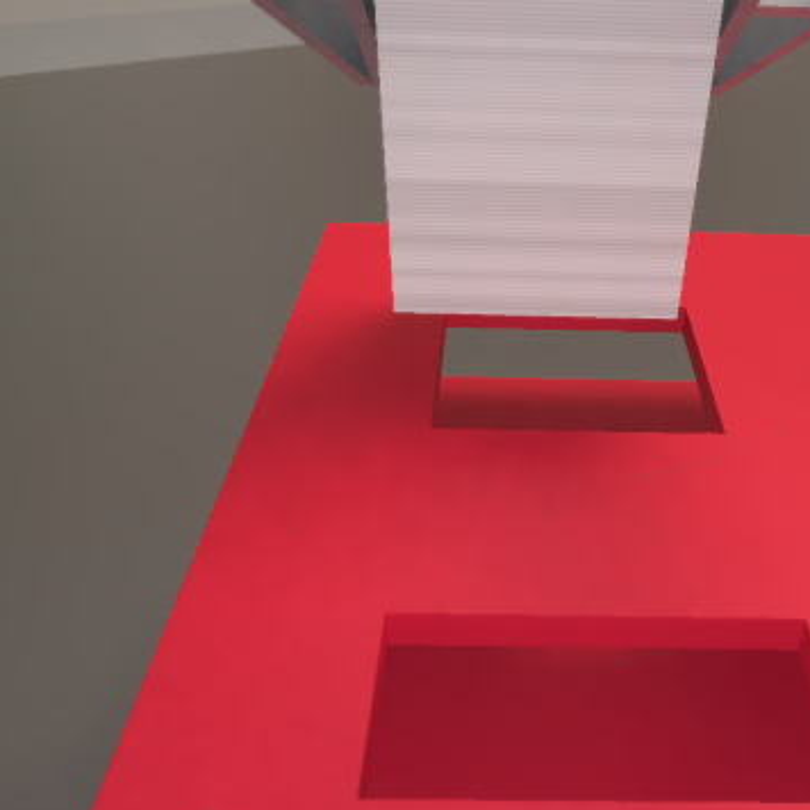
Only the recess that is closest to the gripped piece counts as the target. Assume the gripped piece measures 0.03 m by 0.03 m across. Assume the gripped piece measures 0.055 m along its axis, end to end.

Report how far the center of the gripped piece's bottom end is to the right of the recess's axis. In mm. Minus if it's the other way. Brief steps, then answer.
Tip at (534, 253), recess at (571, 361)
Gap along the axis ≈ 13.0 mm
Pushed straight in, it lands at (530, 353)
Its miss has a component of 41.8 px to the left
Scale that way ≈ 8.01 px/mm
Offset = 41.8 / 8.01 = 5.2 mm
Answer: -5.2
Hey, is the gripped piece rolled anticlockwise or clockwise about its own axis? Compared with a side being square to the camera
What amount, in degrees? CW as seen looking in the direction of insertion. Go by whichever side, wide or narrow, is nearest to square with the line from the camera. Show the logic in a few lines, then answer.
Across its tip, its midline runs from (405, 249) to (661, 256)
Square to the camera, that would run from (406, 248) to (661, 258)
So it's rolled about 2° anticlockwise
Answer: Anticlockwise, 2 deg
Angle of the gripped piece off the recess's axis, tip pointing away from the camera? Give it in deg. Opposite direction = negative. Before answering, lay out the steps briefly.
If it were straight, the gripped piece would be seen about 68° from end-on
It's seen about 65° from end-on
Its tail end leans 68 - 65 = 3° nearer to the camera, so its tip points further from the camera
Answer: 3
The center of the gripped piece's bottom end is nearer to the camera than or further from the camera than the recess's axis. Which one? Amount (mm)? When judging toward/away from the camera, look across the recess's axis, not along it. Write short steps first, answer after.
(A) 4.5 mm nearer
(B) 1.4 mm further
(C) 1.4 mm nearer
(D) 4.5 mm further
Tip at (534, 253), recess at (571, 361)
Gap along the axis ≈ 13.0 mm
Pushed straight in, it lands at (530, 353)
Its miss has a component of 5.4 px further from the camera
Scale that way ≈ 3.75 px/mm
Offset = 5.4 / 3.75 = 1.4 mm
Answer: B
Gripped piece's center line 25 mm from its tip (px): (543, 19)
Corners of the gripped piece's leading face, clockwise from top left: (415, 197), (648, 204), (676, 320), (394, 313)
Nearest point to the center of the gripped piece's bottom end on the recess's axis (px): (578, 260)
